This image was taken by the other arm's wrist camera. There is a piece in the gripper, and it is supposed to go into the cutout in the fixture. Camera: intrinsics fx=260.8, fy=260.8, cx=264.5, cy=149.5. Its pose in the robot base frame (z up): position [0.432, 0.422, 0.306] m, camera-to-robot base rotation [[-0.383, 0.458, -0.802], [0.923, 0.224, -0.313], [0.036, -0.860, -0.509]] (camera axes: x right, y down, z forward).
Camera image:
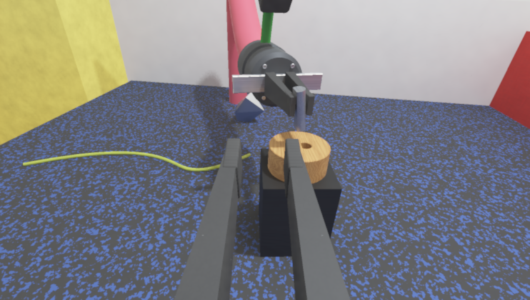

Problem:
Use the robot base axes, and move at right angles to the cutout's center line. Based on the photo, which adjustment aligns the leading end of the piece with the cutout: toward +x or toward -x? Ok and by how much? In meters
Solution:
-x, 0.0032 m

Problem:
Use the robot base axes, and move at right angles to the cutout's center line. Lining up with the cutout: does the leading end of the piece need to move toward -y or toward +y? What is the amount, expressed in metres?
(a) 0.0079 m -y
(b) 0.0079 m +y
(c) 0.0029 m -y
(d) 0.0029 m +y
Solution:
b

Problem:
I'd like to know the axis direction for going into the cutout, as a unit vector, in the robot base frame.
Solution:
[0.00, 0.00, -1.00]

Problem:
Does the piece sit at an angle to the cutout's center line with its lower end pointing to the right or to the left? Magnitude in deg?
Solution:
right, 6°

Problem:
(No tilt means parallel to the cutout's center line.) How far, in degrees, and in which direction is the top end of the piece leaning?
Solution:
6° to the left

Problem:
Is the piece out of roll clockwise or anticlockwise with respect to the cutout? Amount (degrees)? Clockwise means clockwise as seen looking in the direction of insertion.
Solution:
Can't tell exactly from this view: somewhere between 4° clockwise and 33° anticlockwise. I'd look again from closer, or from another side.

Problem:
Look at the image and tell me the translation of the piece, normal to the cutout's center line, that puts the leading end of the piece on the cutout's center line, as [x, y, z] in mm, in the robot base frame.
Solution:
[-3.2, 7.9, 0.0]

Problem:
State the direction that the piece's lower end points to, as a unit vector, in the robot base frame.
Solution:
[-0.15, 0.08, -0.99]

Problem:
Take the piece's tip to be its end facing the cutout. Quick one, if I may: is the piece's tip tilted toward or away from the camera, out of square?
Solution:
Away

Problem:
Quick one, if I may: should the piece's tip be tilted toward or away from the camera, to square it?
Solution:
Toward
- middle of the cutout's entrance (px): (305, 145)
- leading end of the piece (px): (299, 128)
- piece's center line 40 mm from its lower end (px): (298, 92)
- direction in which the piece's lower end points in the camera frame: [0.09, 0.80, 0.59]
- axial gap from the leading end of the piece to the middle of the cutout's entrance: 0.0195 m
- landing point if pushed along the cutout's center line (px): (297, 145)
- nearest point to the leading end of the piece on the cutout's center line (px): (307, 128)
